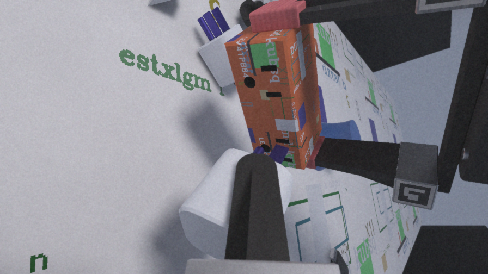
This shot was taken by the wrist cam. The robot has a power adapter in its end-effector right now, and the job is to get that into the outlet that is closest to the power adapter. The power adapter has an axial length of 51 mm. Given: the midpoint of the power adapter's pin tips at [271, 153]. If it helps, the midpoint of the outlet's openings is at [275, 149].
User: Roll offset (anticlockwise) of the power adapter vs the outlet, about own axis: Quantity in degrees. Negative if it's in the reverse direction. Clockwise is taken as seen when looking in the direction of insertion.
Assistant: -14
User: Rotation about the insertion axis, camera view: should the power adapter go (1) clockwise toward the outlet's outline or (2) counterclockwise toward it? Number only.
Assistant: 2
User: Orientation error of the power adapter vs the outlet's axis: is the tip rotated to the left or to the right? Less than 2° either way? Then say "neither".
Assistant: neither
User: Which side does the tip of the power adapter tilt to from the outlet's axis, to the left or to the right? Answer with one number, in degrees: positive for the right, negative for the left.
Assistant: 0
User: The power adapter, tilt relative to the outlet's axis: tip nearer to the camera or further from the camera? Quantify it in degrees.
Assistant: 0°
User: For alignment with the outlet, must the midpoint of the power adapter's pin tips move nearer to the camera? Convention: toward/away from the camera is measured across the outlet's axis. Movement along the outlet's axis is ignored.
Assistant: no
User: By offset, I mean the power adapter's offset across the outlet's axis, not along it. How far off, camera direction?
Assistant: 7.9 mm too close to the camera.
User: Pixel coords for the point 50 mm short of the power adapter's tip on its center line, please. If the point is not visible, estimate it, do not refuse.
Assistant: [219, 240]
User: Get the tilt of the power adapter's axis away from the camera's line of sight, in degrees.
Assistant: 47°
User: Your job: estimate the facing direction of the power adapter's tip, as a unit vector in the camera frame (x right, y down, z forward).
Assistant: [0.45, -0.59, 0.68]
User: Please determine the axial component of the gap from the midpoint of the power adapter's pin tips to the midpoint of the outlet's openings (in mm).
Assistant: 11.0 mm
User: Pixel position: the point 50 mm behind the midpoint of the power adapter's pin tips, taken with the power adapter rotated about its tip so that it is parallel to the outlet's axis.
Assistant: [219, 240]
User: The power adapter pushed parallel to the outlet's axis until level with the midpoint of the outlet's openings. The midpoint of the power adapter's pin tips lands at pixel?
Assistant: [279, 139]
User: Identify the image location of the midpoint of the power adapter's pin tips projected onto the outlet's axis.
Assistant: [267, 162]
